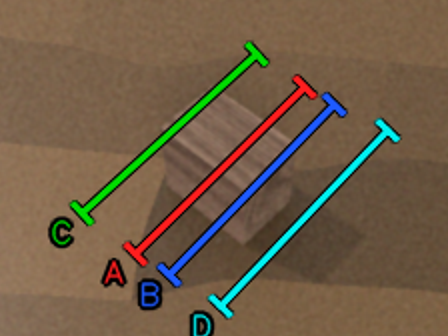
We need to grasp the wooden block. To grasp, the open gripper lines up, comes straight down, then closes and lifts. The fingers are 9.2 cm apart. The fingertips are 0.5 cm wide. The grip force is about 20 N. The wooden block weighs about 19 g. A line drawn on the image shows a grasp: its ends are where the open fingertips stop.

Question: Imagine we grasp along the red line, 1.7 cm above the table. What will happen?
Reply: It's held firmly, and lifts cleanly.
